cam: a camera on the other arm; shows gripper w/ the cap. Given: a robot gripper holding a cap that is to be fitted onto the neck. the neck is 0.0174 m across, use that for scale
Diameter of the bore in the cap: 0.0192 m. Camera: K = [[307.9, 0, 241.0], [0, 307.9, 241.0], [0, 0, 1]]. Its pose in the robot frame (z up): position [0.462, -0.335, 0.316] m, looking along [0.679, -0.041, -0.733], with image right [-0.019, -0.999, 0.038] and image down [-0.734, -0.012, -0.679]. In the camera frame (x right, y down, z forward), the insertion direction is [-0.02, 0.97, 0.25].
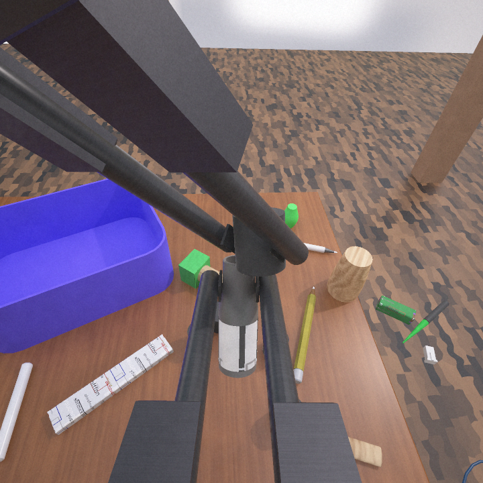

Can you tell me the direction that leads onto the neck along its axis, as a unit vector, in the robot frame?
[-0.54, -0.01, -0.84]

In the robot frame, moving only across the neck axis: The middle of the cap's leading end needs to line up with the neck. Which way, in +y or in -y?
+y

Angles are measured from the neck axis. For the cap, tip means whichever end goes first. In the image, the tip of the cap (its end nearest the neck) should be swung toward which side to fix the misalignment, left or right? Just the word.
left

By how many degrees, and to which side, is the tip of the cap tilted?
4° to the right

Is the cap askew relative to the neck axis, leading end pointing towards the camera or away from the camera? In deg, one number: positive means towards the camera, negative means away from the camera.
-4

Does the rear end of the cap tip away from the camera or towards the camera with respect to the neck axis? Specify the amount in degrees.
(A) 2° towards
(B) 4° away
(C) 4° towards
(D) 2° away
C

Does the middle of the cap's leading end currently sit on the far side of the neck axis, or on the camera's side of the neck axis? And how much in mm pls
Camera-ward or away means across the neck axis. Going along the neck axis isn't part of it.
Camera's side, 13.6 mm

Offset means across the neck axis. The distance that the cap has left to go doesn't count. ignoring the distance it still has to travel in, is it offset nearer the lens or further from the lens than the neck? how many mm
nearer the lens, 13.6 mm

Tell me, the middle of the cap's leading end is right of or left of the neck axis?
Right

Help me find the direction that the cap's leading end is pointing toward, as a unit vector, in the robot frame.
[-0.48, -0.08, -0.87]

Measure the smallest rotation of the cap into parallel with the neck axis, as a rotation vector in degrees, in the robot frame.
[4, 4, -2]
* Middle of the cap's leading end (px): x=260, y=266
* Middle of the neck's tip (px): x=239, y=259
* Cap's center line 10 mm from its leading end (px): x=259, y=247
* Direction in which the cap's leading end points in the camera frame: [0.06, 0.95, 0.32]
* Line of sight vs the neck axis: 72°
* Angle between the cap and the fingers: 52°
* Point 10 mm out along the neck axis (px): x=239, y=241
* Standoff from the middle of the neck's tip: 1.3 mm
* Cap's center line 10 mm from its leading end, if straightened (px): x=261, y=246
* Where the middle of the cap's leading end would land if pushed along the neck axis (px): x=260, y=268
